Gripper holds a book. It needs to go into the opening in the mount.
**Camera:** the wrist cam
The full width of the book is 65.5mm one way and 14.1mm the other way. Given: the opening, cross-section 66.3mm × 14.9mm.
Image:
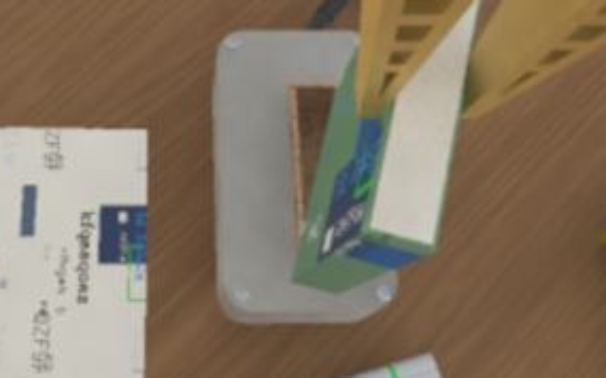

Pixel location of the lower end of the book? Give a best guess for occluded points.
[336, 184]
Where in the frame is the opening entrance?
[323, 177]
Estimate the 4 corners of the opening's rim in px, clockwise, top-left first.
[295, 86], [338, 86], [352, 275], [306, 276]
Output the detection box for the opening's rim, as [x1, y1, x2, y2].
[295, 86, 352, 276]
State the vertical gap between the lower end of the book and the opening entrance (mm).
21.2 mm
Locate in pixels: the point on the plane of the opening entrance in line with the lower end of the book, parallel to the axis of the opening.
[324, 202]
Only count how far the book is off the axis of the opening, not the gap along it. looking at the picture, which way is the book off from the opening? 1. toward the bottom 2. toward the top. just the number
1
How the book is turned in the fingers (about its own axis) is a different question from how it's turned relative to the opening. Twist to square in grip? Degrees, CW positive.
-16°
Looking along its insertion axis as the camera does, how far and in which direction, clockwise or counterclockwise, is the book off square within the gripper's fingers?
It's 16° clockwise off square in the fingers.
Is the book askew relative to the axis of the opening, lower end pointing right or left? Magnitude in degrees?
0 deg
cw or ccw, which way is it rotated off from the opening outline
cw
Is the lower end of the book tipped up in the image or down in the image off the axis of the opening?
up
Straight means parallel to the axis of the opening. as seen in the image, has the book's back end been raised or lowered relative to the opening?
it's been lowered.
